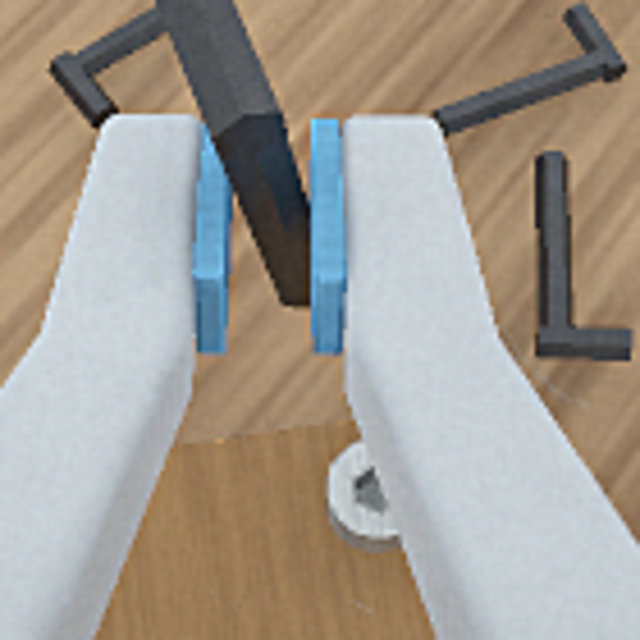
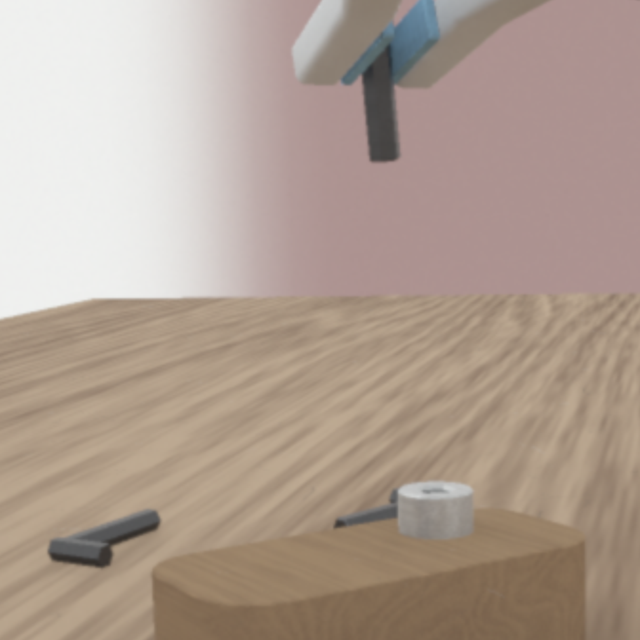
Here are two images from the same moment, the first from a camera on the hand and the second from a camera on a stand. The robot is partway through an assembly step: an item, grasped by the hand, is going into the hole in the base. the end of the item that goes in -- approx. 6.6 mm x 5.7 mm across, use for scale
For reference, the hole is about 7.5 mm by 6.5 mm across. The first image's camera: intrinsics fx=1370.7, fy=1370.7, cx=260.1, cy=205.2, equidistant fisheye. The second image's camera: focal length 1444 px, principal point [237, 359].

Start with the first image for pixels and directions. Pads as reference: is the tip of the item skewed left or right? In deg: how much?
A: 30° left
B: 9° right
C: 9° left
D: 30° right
B
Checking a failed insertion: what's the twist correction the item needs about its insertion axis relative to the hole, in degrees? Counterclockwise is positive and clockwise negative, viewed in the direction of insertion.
-11°
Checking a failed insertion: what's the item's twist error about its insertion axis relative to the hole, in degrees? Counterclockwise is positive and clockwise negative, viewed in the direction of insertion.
11°
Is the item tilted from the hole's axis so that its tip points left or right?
Right
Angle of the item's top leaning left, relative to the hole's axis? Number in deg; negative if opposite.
7
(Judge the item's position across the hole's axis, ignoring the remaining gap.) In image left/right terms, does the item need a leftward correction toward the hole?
No
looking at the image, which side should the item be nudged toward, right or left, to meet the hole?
right
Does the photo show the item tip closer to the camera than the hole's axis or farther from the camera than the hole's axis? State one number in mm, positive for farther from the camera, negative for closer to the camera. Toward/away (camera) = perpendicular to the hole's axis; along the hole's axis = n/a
-1.4
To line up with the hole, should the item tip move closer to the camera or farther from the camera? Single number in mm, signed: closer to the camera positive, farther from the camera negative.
-1.4
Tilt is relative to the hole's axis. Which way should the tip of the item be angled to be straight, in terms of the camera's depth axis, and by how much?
Toward the camera, 5°
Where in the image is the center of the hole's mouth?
[379, 485]
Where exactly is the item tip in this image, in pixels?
[303, 283]
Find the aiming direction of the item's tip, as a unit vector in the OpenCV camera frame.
[0.16, 0.41, 0.90]
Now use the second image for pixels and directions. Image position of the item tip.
[385, 160]
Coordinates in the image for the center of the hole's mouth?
[435, 489]
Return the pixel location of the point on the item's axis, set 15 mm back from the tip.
[378, 85]
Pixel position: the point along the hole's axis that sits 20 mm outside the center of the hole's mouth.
[433, 395]
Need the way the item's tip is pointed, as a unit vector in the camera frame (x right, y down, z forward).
[0.12, 0.96, 0.24]
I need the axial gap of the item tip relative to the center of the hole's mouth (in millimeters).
69.1 mm
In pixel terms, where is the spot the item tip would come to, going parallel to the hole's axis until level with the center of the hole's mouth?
[392, 494]
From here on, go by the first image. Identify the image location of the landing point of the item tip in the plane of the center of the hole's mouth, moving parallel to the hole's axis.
[309, 491]
